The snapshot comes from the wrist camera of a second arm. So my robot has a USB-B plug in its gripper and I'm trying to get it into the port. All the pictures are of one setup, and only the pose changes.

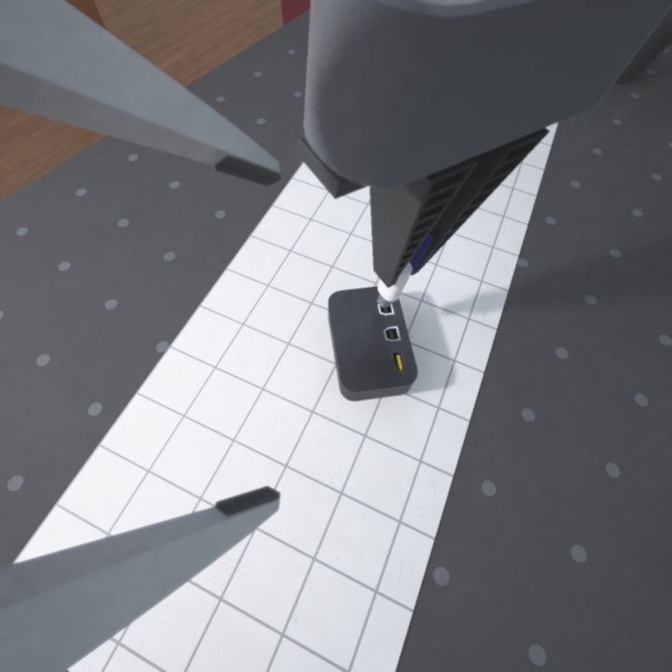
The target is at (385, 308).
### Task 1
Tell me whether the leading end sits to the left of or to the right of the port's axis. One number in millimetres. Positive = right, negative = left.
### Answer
-2.2

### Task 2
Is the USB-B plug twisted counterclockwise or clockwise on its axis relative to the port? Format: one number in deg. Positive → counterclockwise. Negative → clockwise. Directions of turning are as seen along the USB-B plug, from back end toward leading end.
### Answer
+26

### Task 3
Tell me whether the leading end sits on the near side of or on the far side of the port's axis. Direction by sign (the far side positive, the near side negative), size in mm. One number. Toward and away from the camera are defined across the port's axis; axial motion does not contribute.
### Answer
-3.2

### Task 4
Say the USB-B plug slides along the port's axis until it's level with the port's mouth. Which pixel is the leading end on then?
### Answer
(381, 311)

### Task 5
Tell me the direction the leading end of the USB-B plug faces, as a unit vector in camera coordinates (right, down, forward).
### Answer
[-0.13, 0.45, 0.88]

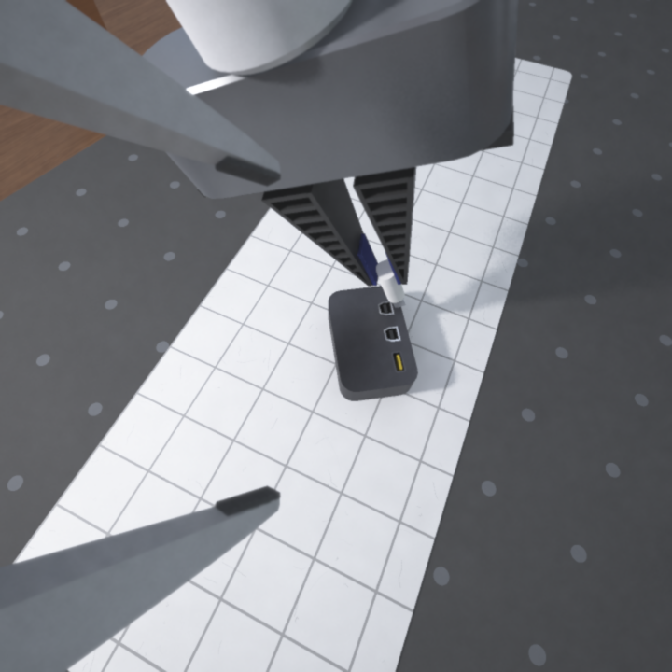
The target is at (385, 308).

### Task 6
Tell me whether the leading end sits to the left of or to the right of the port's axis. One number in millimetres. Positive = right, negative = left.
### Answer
+7.4

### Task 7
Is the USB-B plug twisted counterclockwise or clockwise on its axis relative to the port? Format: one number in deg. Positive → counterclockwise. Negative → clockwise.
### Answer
+3

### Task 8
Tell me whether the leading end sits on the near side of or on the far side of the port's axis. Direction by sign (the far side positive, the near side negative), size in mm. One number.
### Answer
+5.4

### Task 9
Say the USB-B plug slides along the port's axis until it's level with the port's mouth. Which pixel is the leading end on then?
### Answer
(398, 304)

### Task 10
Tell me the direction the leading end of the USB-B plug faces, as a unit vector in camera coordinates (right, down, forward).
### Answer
[0.34, 0.40, 0.85]

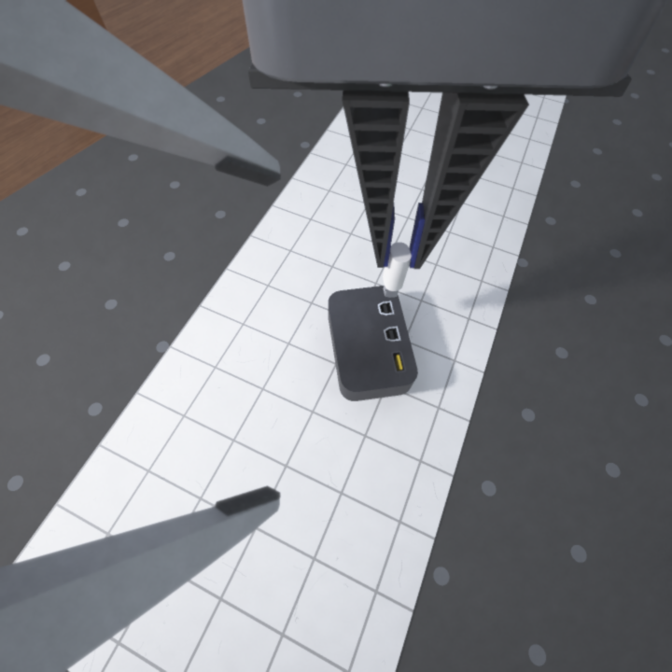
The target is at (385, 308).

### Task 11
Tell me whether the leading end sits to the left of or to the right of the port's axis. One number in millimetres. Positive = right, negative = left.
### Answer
-0.1

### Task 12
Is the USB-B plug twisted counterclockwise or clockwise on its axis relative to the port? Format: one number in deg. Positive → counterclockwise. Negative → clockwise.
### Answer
0

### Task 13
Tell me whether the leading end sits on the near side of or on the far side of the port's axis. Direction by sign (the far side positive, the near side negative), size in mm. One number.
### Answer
+0.2

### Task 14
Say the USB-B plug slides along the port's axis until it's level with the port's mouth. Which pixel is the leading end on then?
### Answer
(385, 308)

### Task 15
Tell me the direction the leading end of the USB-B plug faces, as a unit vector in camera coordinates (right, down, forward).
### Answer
[-0.02, 0.45, 0.89]
